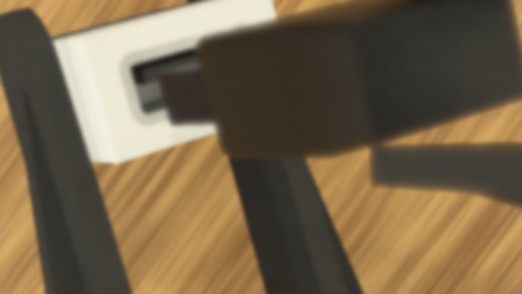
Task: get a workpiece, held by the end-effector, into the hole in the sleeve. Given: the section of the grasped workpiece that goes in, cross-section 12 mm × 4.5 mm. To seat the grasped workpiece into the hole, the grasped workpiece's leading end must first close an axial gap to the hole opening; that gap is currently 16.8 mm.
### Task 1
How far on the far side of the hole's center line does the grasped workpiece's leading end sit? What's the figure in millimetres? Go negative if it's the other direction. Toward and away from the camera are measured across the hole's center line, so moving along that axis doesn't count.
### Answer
-4.2
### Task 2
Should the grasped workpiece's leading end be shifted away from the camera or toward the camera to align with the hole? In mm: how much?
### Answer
4.2 mm away
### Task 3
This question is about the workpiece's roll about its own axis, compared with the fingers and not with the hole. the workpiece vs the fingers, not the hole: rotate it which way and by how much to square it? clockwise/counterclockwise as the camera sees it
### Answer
clockwise, 14°
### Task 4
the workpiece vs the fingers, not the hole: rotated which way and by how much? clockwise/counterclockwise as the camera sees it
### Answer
counterclockwise, 14°
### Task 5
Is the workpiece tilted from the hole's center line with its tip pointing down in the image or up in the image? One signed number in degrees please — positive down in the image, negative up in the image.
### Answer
1
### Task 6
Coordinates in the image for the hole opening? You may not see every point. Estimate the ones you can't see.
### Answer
(195, 73)
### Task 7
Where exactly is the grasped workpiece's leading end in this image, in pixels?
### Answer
(227, 83)
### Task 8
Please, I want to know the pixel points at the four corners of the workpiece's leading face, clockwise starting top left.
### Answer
(155, 73), (283, 40), (296, 91), (169, 127)
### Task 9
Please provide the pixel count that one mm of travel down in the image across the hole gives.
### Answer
10.5
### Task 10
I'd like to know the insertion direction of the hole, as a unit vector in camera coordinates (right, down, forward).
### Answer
[-0.54, -0.01, 0.84]
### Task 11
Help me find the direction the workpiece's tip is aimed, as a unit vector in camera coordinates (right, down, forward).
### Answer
[-0.54, 0.00, 0.84]
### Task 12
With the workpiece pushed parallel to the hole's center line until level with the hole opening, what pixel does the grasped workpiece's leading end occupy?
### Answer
(154, 87)
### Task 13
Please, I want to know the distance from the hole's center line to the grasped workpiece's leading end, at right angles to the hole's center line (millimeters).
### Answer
4.4
